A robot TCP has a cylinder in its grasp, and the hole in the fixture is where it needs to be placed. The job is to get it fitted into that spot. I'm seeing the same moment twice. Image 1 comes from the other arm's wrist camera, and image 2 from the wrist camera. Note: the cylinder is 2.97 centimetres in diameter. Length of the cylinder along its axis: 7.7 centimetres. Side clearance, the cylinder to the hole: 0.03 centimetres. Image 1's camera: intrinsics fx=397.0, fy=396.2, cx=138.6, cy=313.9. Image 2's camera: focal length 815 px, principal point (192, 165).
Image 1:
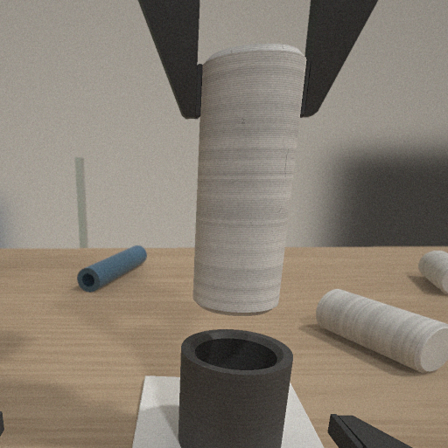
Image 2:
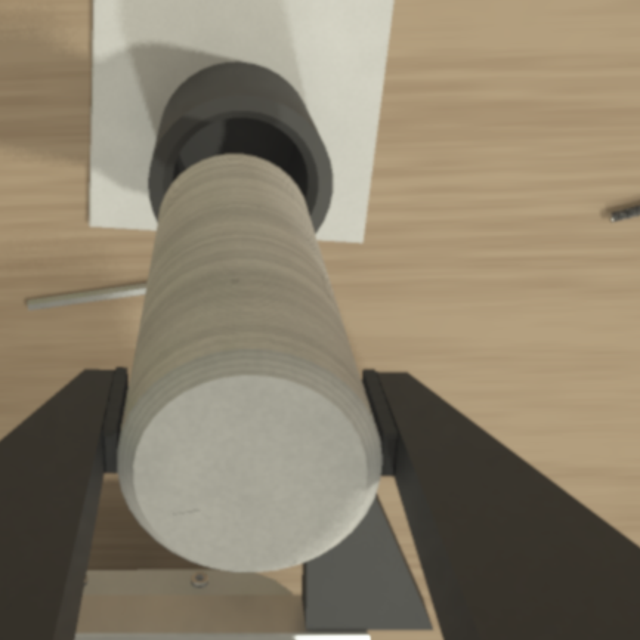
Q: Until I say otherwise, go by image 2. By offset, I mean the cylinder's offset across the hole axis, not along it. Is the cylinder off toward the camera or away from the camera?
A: away from the camera

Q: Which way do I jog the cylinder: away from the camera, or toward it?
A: toward

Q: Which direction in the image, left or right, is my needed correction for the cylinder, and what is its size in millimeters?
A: Right, 2.2 mm
